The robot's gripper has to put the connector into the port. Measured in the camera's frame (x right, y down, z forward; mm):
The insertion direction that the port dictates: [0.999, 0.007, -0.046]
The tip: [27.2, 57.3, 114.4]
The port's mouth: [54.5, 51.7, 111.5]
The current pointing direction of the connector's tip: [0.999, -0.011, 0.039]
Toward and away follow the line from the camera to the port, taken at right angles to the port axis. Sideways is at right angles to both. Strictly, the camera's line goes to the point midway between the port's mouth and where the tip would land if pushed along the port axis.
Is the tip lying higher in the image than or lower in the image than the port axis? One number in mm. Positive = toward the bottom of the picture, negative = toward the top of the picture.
4.5

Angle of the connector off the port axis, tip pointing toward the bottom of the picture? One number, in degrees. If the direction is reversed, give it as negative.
-3

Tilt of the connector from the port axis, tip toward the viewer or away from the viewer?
Away

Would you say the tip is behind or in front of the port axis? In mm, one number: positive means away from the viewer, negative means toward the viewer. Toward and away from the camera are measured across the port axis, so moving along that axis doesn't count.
4.0
